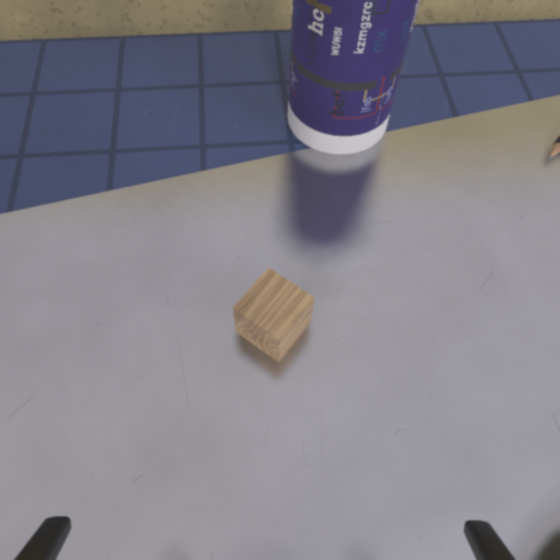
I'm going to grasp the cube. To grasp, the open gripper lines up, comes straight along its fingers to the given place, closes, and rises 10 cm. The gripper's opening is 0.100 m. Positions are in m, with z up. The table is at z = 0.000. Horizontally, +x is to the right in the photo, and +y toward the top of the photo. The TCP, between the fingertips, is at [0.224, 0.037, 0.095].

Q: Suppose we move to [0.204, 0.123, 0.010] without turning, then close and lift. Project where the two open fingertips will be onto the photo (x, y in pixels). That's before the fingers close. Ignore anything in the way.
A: [120, 341] and [331, 344]

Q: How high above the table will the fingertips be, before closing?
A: 0.010 m

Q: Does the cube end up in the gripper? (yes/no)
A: no
